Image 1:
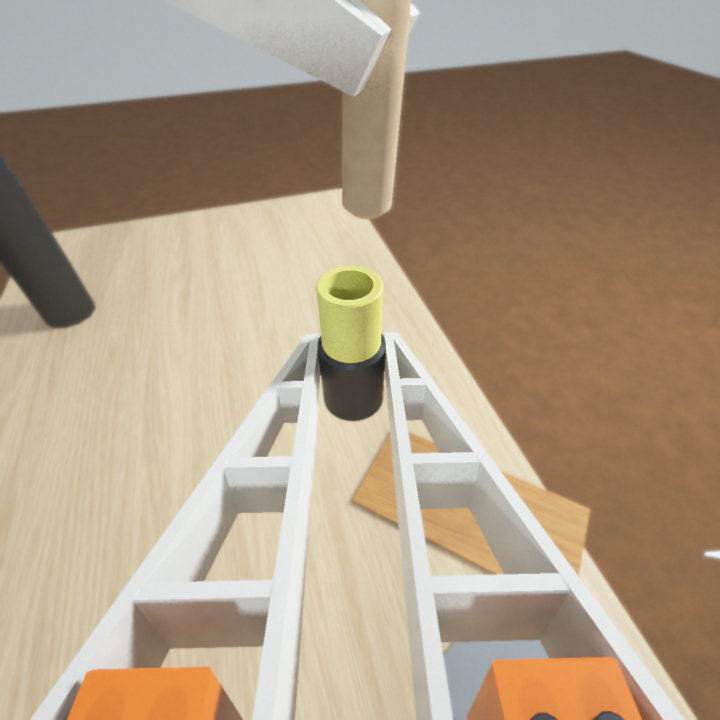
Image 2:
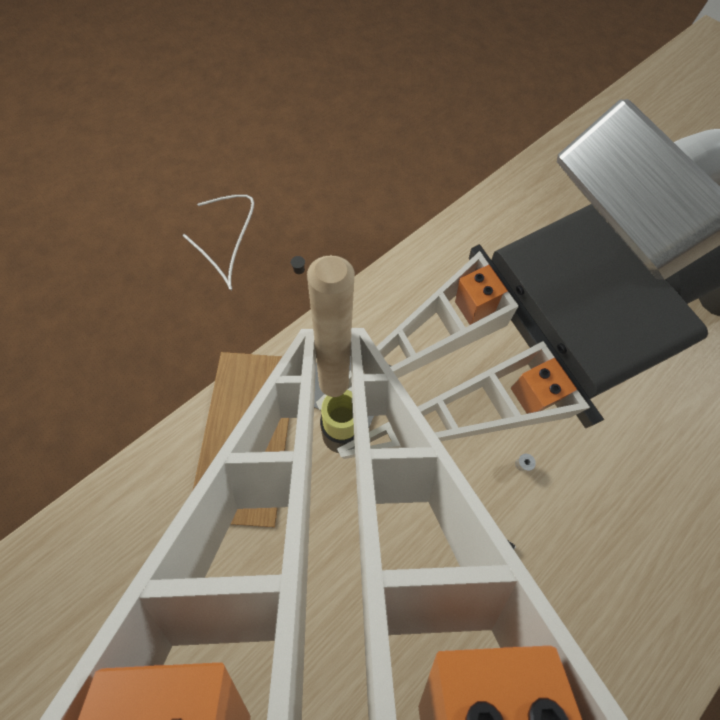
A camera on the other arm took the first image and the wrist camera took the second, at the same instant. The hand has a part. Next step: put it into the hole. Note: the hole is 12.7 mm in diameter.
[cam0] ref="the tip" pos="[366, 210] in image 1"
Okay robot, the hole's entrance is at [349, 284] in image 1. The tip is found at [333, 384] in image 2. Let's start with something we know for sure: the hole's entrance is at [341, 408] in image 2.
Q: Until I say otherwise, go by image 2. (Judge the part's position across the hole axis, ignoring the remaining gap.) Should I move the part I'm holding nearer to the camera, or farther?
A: I should move it nearer.
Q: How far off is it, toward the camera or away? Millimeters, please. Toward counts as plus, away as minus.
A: -4 mm
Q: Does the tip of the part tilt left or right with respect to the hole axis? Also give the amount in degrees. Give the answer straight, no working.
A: 0°
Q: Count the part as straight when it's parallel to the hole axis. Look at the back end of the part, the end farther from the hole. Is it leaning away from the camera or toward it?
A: Away
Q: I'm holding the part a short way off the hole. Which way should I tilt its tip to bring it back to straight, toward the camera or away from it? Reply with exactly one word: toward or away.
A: away
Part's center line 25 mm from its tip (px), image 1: [372, 88]
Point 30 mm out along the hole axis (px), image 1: [345, 171]
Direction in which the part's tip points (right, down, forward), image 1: [-0.03, 0.67, 0.74]
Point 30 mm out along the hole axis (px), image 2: [342, 385]
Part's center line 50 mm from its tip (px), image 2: [332, 317]
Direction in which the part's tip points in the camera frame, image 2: [-0.04, 0.45, 0.89]
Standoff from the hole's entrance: 20 mm
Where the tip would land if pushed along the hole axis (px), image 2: [334, 400]
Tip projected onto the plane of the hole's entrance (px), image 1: [366, 281]
